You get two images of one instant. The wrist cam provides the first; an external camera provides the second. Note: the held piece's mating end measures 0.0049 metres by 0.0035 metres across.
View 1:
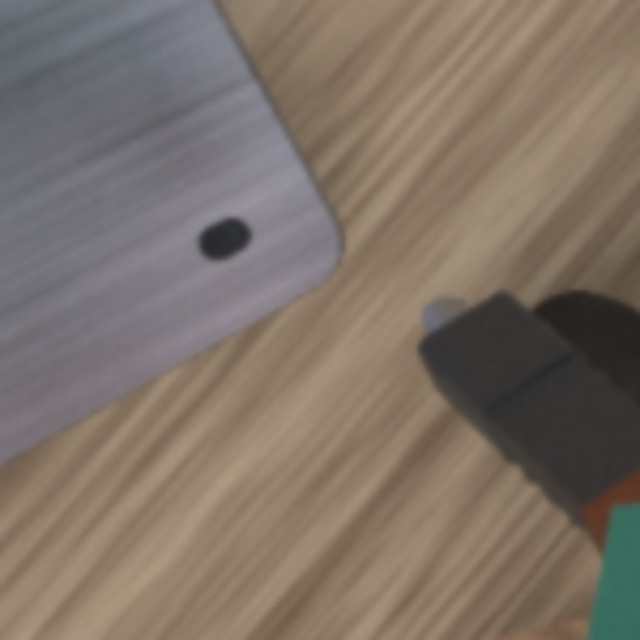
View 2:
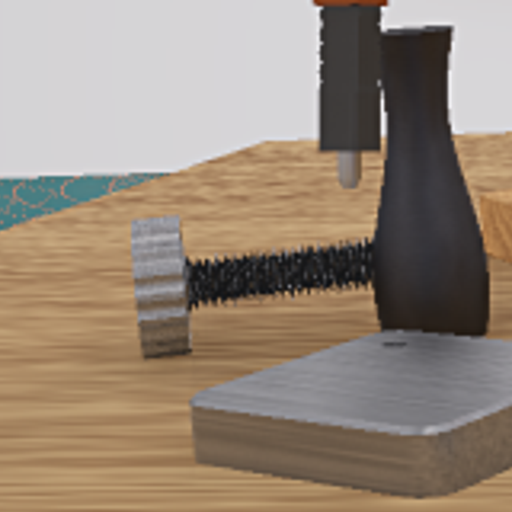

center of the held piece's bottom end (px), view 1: (436, 308)
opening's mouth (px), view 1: (224, 239)
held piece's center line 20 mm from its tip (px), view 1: (557, 419)
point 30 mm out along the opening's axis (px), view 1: (353, 357)
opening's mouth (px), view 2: (394, 344)
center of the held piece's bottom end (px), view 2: (349, 187)
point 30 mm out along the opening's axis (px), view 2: (379, 181)
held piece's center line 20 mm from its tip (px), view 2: (350, 78)
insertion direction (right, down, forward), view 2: [0.07, 0.99, 0.10]
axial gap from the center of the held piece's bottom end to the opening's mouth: 28.3 mm
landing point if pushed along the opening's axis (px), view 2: (362, 339)
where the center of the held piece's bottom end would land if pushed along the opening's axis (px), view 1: (309, 205)
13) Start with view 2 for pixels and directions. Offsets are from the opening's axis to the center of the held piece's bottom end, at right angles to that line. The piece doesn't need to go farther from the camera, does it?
No, it doesn't.
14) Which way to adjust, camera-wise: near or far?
Near.
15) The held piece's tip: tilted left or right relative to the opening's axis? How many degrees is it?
6° left
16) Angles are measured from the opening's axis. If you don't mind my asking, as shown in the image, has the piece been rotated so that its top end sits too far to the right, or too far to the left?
Its top end sits 6° too far to the right.
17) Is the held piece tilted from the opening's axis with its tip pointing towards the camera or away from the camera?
towards
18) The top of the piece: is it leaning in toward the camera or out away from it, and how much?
Out away from the camera, 6 degrees
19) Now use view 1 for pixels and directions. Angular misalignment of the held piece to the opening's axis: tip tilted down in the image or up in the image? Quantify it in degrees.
8° up
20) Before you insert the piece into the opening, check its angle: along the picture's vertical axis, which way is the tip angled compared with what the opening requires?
Up
